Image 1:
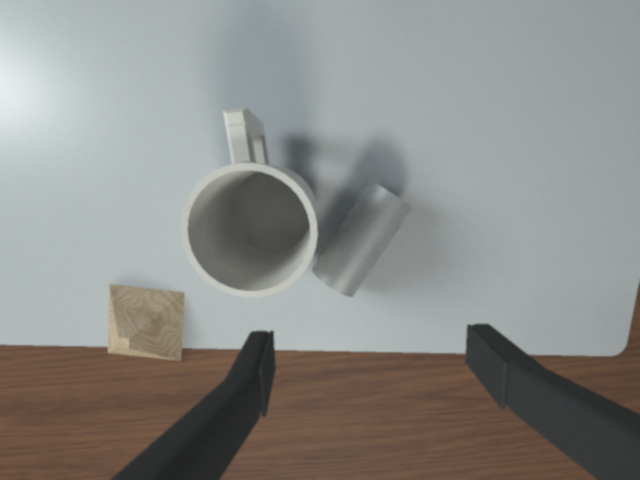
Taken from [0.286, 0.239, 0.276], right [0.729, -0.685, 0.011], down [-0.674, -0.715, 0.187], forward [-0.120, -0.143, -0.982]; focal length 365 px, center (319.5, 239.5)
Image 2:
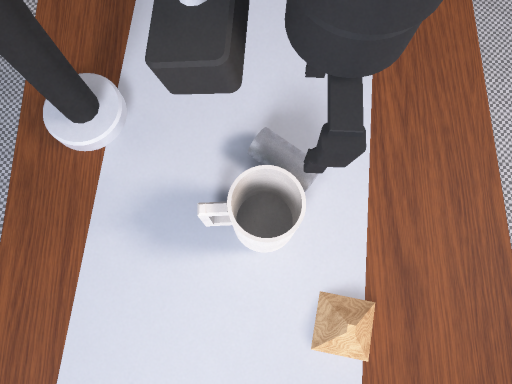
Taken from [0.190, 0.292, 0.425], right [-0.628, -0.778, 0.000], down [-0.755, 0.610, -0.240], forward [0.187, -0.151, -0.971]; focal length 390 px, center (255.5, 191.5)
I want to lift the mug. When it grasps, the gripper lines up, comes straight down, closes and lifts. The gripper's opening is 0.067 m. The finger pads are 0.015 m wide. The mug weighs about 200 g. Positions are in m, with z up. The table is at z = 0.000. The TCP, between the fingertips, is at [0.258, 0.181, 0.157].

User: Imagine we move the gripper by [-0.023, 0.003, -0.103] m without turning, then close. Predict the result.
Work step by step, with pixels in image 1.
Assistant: Open fingertips: [263, 290] and [368, 287]
Their height above the table: 0.054 m
Way in: clear.
Between the pads: nothing. They close 0.003 m to the side of it.
Answer: The fingers miss it, and close on air.
